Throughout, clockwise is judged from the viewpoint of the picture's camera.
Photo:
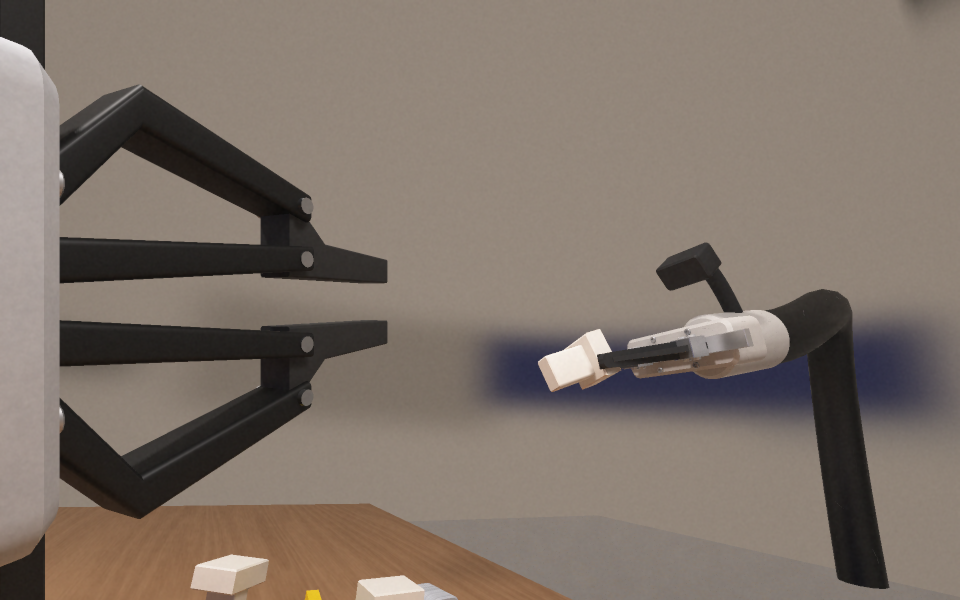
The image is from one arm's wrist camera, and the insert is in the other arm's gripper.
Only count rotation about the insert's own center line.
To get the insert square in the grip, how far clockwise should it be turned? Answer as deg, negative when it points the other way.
14

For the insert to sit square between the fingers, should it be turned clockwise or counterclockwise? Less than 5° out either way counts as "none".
Clockwise
